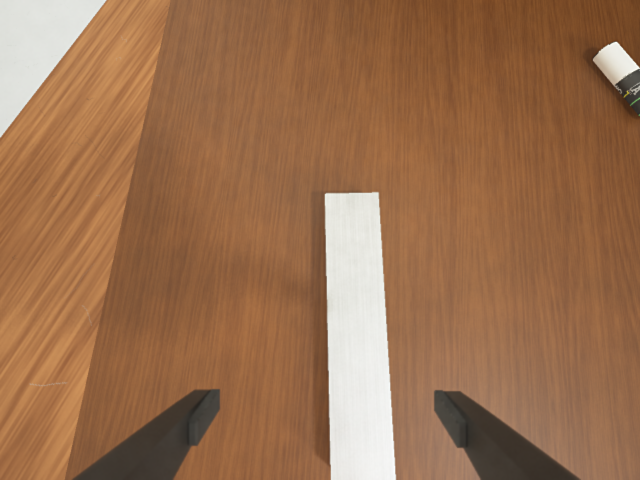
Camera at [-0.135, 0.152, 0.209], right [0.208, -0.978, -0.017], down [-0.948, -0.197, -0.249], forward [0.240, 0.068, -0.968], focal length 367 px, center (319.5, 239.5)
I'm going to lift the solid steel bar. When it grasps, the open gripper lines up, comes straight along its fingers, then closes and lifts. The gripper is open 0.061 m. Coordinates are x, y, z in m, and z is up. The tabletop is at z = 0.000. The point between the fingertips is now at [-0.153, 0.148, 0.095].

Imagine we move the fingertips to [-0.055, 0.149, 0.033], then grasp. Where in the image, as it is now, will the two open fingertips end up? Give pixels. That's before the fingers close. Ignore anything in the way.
[303, 177] and [422, 177]

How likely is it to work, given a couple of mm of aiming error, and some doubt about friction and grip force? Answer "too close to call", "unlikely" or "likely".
unlikely
